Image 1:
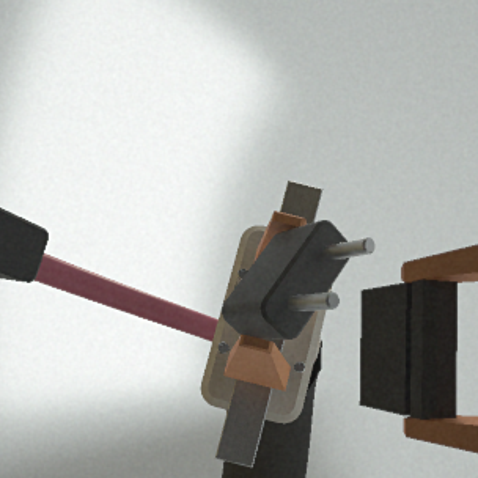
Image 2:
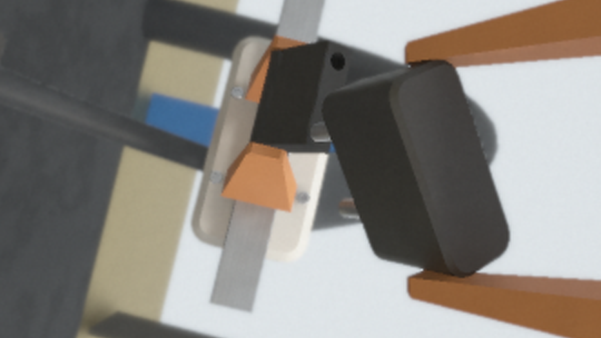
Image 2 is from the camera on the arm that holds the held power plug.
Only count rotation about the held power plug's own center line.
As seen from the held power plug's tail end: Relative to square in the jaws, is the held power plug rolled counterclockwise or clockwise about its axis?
Counterclockwise
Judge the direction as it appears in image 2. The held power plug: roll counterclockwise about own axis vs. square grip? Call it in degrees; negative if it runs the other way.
22
